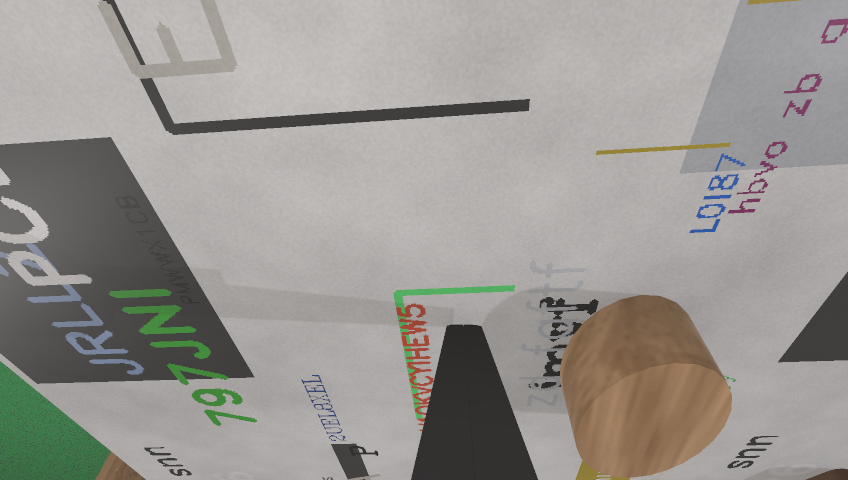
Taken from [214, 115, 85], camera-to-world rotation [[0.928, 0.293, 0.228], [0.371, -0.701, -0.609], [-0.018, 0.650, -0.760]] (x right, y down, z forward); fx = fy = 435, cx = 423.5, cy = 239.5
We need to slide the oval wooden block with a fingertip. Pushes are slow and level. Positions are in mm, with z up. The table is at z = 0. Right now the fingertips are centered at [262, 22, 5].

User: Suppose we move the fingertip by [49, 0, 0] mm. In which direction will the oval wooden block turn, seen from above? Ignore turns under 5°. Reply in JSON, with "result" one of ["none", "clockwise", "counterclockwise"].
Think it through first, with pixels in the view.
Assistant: The push goes from [463, 332] to [601, 369].
In the view, it goes mostly right.
The center of mass is at [635, 395]. Projected to the push's height, it's at [628, 377].
The push's line passes through the center of mass.
Pushing right, through the center of mass, slides it with almost no turn.
Answer: {"result": "none"}

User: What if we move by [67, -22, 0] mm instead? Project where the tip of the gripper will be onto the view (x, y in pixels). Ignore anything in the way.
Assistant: [606, 412]

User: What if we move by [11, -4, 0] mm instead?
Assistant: [491, 348]
